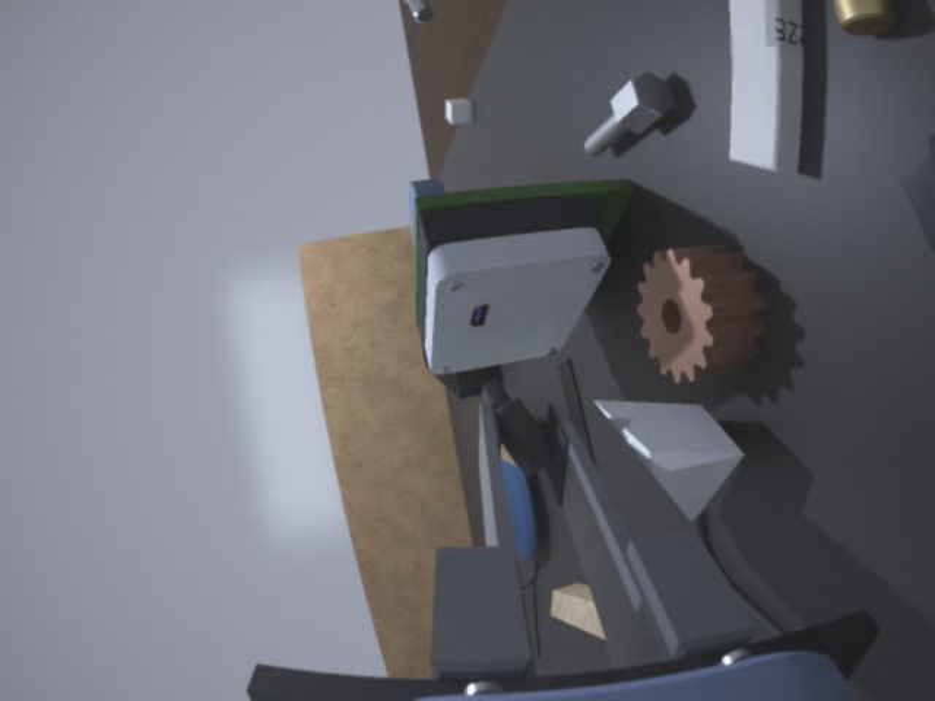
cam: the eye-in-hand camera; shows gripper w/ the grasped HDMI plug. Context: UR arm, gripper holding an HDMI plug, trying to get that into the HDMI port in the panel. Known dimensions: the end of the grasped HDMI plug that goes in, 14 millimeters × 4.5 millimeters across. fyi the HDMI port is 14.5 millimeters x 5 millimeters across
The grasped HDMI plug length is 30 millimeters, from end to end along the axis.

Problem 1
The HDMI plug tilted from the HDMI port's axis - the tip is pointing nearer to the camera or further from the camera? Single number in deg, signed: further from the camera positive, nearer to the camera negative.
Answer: -6
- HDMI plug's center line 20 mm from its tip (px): [523, 440]

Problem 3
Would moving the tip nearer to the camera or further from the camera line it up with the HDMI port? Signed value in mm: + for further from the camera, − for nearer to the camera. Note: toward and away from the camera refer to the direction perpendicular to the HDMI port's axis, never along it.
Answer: 1.0

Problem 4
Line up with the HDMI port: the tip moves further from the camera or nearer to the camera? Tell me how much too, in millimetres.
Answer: further, 1.0 mm
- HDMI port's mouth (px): [479, 316]
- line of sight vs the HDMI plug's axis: 78°
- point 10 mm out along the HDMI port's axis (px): [486, 342]
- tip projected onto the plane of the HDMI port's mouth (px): [469, 317]
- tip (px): [488, 387]

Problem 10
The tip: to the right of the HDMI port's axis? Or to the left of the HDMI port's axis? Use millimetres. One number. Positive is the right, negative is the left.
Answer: -3.3

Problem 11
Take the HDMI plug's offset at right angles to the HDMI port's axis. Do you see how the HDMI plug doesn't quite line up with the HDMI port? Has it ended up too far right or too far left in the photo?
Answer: It's ended up too far left.
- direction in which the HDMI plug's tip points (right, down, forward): [-0.53, -0.79, 0.30]
